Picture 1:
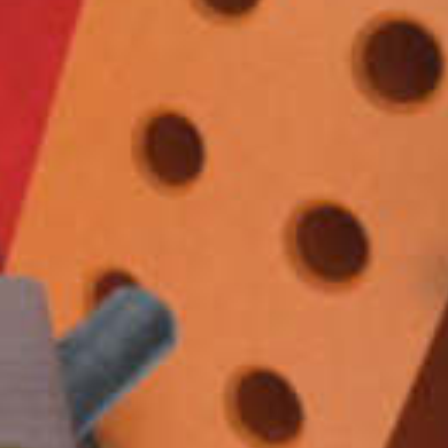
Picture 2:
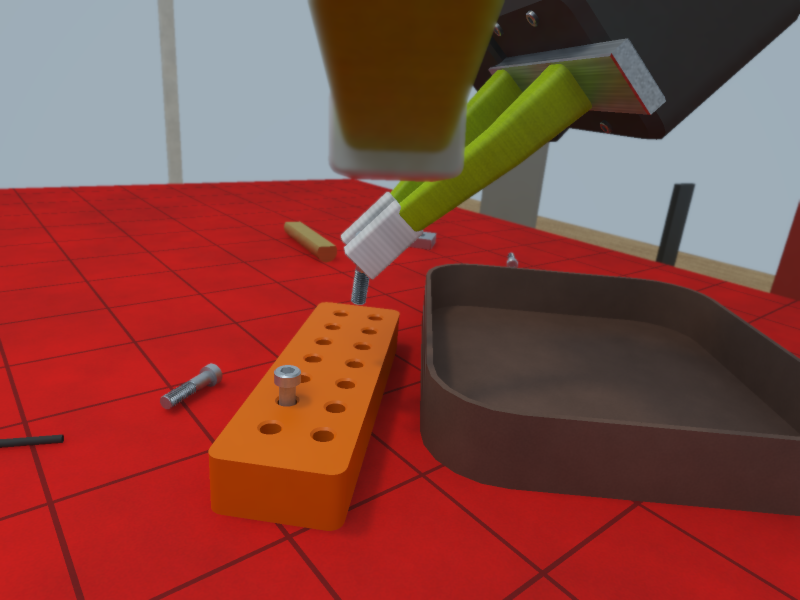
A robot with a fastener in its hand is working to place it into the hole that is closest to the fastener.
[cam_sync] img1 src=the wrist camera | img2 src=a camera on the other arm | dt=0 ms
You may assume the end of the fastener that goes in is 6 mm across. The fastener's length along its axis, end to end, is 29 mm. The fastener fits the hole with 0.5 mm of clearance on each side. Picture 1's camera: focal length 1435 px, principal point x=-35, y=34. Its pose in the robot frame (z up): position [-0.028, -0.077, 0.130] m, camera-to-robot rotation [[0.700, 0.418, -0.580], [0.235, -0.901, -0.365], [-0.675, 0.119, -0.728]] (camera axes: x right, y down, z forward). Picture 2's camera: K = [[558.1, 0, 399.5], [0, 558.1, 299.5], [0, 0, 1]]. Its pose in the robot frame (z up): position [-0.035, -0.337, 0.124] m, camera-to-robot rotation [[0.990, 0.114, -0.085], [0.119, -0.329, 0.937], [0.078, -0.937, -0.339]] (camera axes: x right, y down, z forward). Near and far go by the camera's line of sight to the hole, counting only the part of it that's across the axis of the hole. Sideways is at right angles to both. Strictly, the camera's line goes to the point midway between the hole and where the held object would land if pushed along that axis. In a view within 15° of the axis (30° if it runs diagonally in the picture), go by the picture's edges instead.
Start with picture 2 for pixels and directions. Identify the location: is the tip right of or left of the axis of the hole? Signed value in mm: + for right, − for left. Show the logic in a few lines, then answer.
Tip at x=358, y=301, hole at x=355, y=363
Gap along the axis ≈ 27.0 mm
Pushed straight in, it lands at x=354, y=362
Its miss has a component of 0.4 px left
Scale that way ≈ 2.43 px/mm
Offset = 0.4 / 2.43 = 0.2 mm
So: -0.2

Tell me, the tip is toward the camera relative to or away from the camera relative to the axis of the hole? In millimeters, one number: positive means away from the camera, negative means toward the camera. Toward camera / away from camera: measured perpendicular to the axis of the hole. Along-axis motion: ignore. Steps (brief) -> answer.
Picture 2: tip at x=358, y=301, hole at x=355, y=363
Picture 1: tip at x=144, y=320, hole at x=327, y=245
Let g be the gap along the axis, d the offset away from picture 2's camera, and s the offset to the right in picture 2
s ≈ -0.2 mm
In picture 2 it looks 24.4 mm out along the axis: 0.89 g + 0.45 d = 24.4
In picture 1 it looks 14.1 mm out along the axis: 0.53 g - 0.57 d - 0.63 s = 14.1
Solving: g = 27.1 mm, d = 0.7 mm
So: 0.7

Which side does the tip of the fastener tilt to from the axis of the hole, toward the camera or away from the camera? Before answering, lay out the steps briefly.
If it were straight, the fastener would be seen about 70° from end-on
It's seen about 58° from end-on
Its rear end leans 70 - 58 = 12° toward the camera, so its tip points away from the camera
So: away

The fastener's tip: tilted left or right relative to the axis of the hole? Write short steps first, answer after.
Tip at x=358, y=301
10 mm back along its center line: x=361, y=279
If it were straight, that would be at x=359, y=277
The difference has a component of 2.1 px right
At about 2.58 px/mm, that's 2.1 / 2.58 = 0.8 mm
Its rear end leans asin(0.8 / 10) = 5° that way, so its tip points left
So: left
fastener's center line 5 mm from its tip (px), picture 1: x=106, y=354
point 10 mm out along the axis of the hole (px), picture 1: x=266, y=273
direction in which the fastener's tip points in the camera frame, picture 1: [0.62, -0.34, 0.71]
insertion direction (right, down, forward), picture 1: [0.67, -0.12, 0.73]
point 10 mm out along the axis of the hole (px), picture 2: x=356, y=341
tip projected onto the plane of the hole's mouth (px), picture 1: x=327, y=237
